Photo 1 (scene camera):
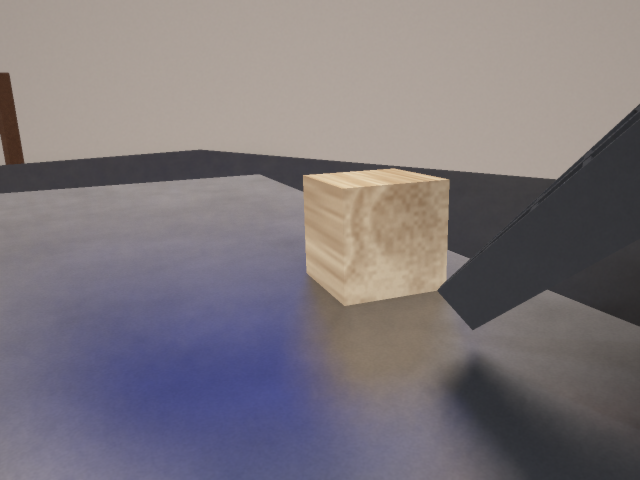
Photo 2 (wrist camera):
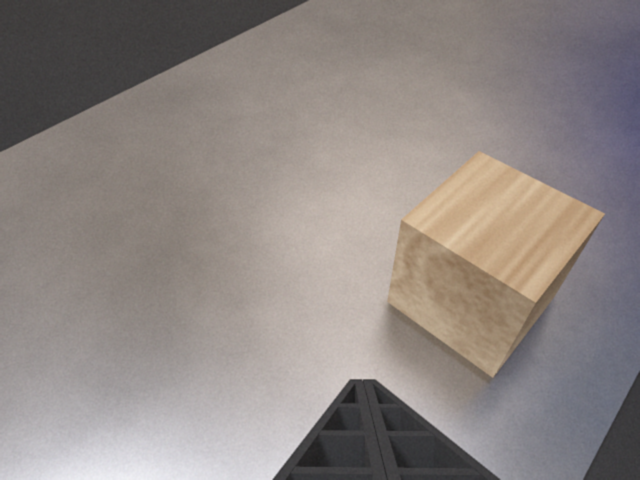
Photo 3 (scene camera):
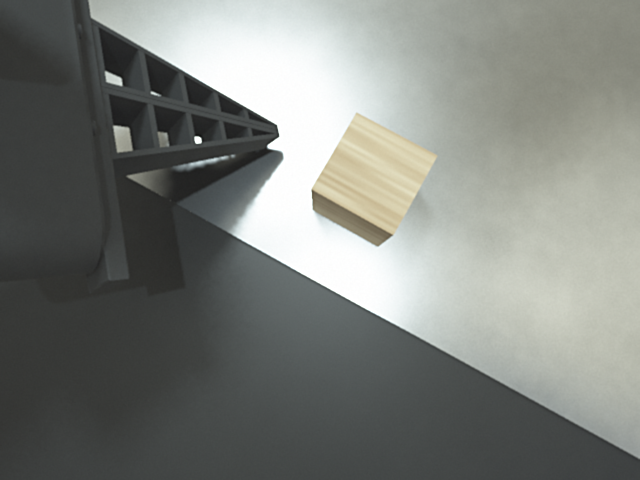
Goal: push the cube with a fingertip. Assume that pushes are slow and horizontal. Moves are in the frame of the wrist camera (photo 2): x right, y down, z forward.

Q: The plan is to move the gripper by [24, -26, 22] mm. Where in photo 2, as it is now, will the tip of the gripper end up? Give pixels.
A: [433, 297]

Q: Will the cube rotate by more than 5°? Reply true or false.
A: true

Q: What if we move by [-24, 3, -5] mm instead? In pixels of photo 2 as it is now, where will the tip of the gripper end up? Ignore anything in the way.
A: [269, 422]

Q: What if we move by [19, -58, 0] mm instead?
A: [435, 185]
